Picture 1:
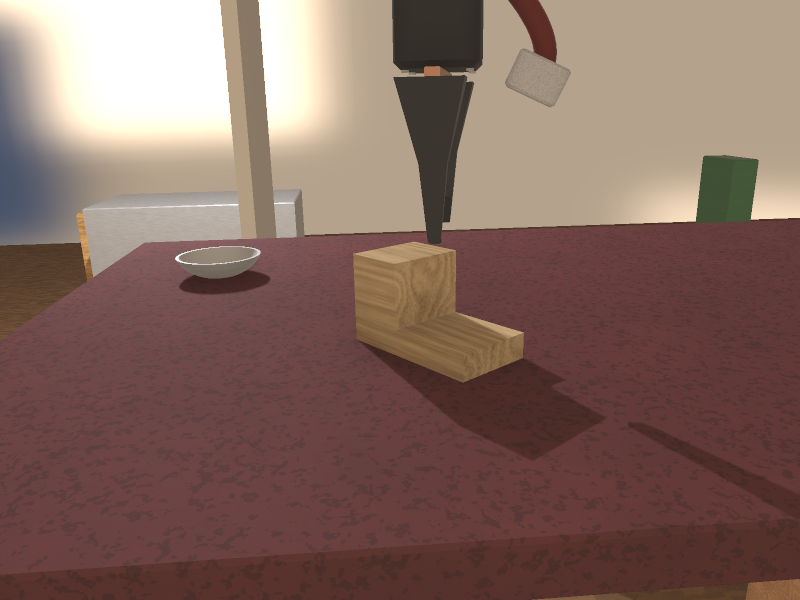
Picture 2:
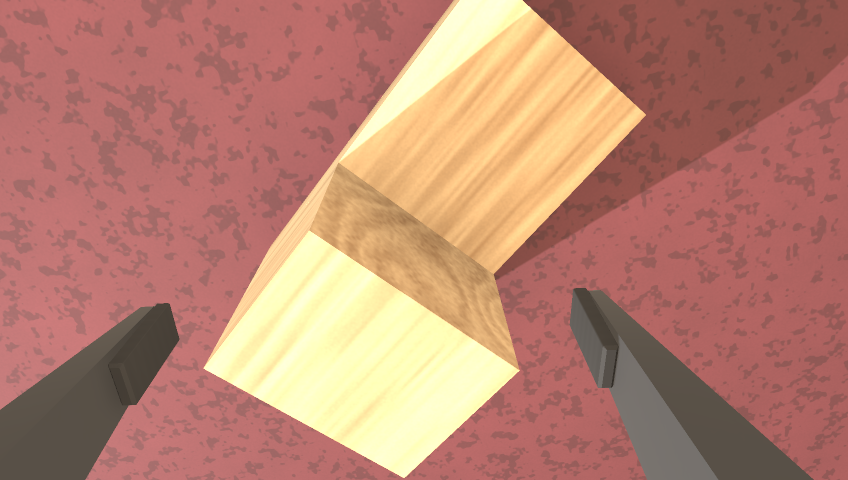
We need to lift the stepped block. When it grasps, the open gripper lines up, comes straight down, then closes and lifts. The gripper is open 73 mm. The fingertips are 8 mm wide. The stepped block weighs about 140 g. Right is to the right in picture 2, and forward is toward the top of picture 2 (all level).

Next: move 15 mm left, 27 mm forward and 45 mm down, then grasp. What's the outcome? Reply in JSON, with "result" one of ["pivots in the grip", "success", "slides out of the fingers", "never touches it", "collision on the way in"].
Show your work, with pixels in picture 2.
Open fingertips: (167, 120) and (473, 109)
Their height above the table: 35 mm
Way in: clear.
Between the pads: nothing. They close 13 mm to the side of it.
Answer: {"result": "never touches it"}
